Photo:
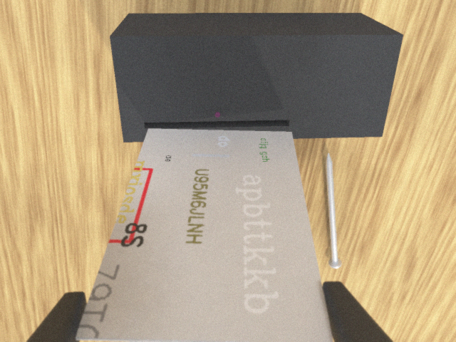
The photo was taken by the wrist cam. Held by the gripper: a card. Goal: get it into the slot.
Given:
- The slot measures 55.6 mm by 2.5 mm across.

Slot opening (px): (217, 124)
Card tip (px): (220, 130)
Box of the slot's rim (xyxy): [144, 119, 289, 128]
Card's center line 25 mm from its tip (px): (217, 170)
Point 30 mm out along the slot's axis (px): (221, 162)
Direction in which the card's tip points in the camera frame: [0.02, -0.58, 0.81]
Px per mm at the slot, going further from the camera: 2.4
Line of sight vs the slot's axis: 24.0°
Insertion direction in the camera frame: [-0.07, -0.49, 0.87]
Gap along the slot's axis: 3.6 mm
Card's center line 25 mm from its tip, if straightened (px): (223, 163)
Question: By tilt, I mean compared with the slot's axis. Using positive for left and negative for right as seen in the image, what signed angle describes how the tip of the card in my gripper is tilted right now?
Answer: -5.3°
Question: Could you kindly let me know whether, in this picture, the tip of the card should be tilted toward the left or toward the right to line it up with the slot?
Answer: The tip should be tilted toward the left.
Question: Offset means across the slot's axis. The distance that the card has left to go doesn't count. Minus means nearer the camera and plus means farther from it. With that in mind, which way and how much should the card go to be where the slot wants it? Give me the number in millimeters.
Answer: -1.2 mm
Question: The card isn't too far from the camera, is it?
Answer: Yes, it is.
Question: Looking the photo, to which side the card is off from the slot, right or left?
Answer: Right
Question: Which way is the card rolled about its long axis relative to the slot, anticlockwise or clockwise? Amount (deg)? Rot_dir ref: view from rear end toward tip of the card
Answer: 0.2° clockwise
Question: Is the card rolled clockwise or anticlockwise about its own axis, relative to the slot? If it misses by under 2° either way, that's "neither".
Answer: neither
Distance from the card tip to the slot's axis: 1.3 mm
